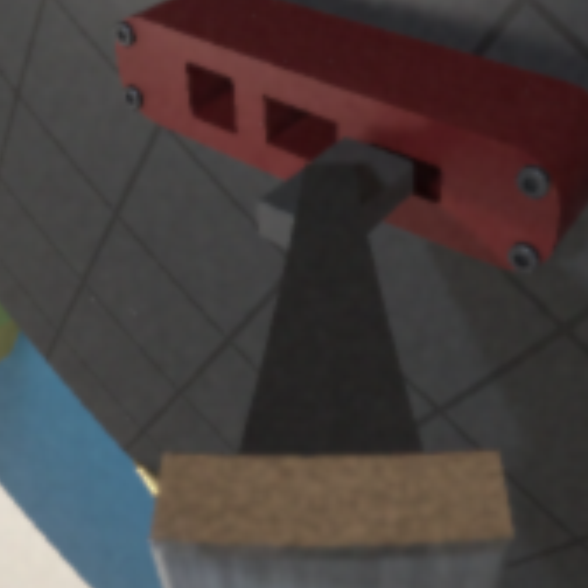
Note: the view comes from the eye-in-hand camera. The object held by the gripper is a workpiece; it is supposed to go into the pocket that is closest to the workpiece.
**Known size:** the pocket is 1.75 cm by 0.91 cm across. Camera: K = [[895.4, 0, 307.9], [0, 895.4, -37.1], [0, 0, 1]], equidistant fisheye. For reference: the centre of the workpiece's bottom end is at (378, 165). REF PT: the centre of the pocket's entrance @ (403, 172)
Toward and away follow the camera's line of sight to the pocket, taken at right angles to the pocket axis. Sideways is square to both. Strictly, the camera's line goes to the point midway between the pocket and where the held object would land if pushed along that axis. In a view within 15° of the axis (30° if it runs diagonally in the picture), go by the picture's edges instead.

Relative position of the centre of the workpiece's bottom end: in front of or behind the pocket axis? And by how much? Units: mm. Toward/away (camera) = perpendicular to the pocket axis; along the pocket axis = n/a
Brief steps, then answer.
Tip at (378, 165), pocket at (403, 172)
Gap along the axis ≈ 3.5 mm
Pushed straight in, it lands at (387, 156)
Its miss has a component of 1.6 px away from the viewer
Scale that way ≈ 3.51 px/mm
Offset = 1.6 / 3.51 = 0.5 mm
Final answer: 0.5 mm behind
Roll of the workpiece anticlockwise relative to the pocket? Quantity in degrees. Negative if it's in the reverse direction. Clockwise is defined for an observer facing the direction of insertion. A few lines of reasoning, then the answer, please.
Across its tip, its midline runs from (345, 152) to (412, 178)
Matched to the pocket, that would run from (345, 152) to (412, 177)
So it's rolled about 1° clockwise
Final answer: -1
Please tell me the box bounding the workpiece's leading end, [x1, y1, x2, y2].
[345, 136, 412, 193]
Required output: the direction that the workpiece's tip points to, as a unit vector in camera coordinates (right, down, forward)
[0.61, -0.31, 0.73]
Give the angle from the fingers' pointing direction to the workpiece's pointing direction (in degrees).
37
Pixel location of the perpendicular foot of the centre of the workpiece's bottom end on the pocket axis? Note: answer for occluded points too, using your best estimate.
(394, 181)
